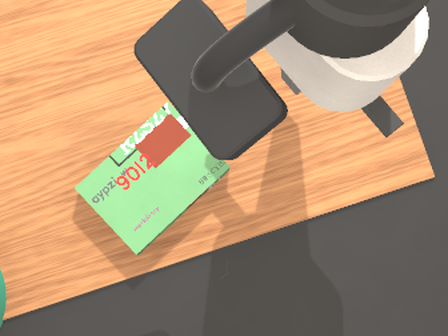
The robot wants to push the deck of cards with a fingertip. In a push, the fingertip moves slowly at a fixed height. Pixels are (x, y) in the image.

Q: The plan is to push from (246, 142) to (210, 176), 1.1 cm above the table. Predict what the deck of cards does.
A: It slides, and turns clockwise by about 10° (seen from above).
